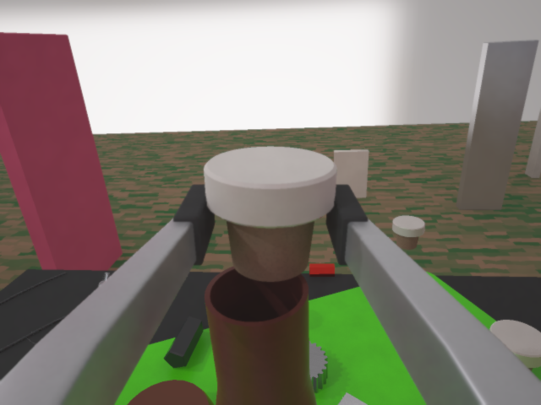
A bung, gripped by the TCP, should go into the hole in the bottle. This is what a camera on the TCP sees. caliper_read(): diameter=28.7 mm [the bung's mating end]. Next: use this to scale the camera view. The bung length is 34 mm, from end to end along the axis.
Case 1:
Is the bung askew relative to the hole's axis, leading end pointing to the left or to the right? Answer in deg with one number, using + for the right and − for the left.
-3.0
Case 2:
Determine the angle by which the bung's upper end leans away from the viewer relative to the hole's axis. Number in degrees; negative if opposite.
0.2
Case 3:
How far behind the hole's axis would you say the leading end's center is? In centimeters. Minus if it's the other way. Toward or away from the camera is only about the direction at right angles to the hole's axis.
1.2
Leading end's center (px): (270, 259)
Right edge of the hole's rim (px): (302, 285)
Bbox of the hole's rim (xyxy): [210, 263, 303, 322]
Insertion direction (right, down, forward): [0.05, 0.92, 0.40]
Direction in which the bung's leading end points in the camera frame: [0.00, 0.92, 0.39]
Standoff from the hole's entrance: 0.3 cm
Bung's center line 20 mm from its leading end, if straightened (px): (267, 205)
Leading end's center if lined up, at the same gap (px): (255, 280)
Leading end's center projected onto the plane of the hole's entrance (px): (270, 267)
